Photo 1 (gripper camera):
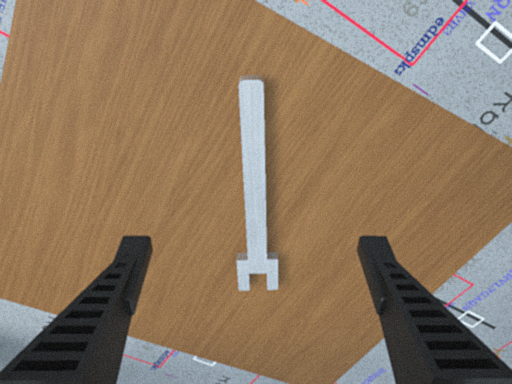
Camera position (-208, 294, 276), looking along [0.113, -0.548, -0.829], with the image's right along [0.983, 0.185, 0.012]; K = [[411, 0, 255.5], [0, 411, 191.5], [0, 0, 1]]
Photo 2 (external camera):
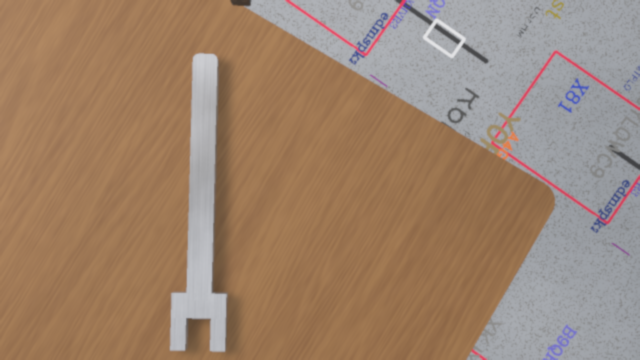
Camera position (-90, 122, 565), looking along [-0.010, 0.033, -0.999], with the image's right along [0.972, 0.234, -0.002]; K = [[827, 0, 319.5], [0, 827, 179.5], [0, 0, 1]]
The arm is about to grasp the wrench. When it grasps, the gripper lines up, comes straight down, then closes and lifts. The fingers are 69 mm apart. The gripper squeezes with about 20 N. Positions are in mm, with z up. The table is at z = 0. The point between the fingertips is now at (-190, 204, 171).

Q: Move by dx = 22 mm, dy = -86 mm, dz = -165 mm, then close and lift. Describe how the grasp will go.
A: It's held firmly, and lifts cleanly.

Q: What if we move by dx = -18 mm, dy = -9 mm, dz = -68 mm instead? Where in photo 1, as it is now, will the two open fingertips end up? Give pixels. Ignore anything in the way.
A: (140, 157) and (284, 158)

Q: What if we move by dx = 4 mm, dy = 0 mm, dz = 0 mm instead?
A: (164, 244) and (369, 244)

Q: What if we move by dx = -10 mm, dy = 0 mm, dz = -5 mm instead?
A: (125, 230) and (327, 230)

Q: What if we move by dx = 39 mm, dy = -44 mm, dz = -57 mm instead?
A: (245, 243) and (377, 244)

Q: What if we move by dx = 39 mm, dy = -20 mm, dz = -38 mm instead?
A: (253, 231) and (406, 231)

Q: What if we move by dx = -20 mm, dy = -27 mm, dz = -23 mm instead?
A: (110, 249) and (277, 249)

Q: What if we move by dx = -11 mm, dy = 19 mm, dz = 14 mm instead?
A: (107, 220) and (353, 220)

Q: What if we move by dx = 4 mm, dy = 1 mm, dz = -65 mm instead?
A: (187, 150) and (335, 151)
